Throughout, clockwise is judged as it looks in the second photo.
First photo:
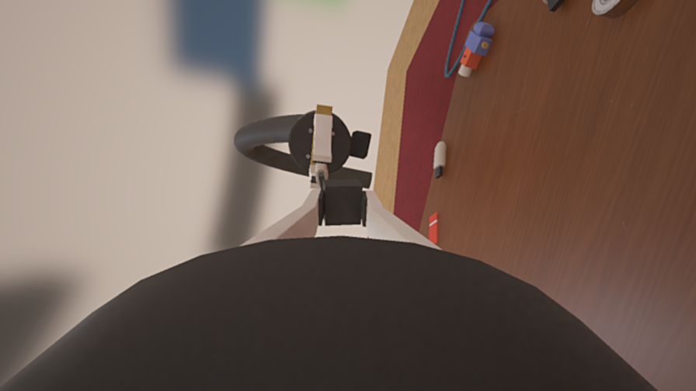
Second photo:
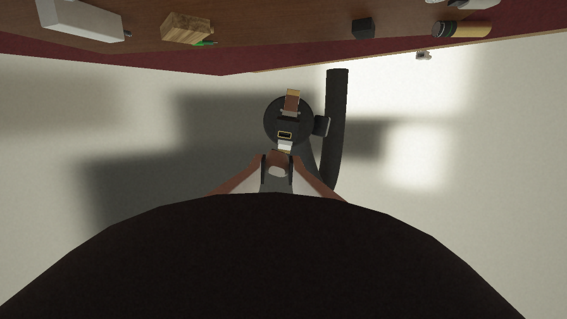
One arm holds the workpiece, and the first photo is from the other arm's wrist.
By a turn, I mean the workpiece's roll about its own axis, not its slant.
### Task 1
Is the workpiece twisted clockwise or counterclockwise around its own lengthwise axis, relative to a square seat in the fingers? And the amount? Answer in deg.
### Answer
16° clockwise

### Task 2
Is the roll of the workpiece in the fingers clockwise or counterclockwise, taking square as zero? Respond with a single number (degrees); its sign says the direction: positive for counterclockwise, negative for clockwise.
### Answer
-16
